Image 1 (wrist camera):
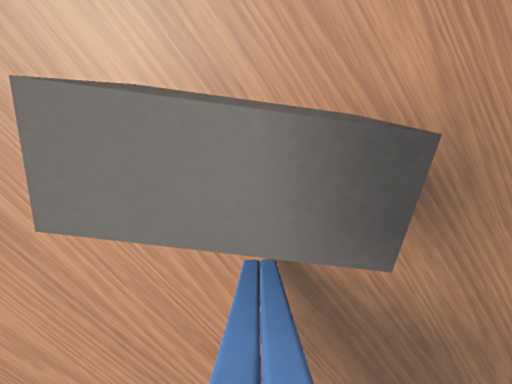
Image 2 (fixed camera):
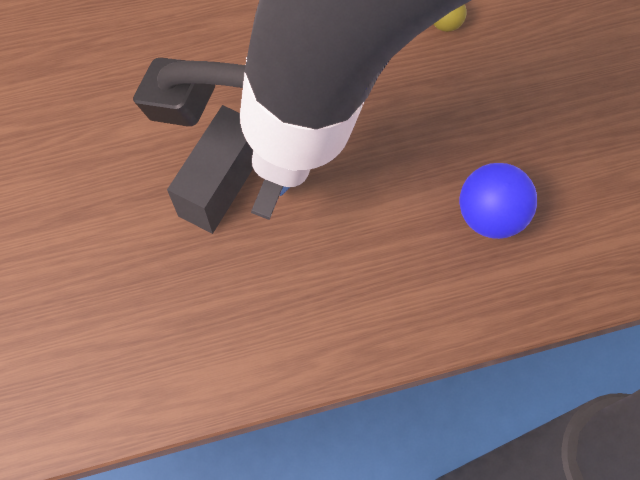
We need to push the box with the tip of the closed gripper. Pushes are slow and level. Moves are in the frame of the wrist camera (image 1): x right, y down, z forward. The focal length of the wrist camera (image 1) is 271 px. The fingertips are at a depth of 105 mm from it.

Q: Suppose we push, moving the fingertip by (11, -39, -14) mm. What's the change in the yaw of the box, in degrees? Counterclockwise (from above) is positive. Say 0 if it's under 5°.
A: 23
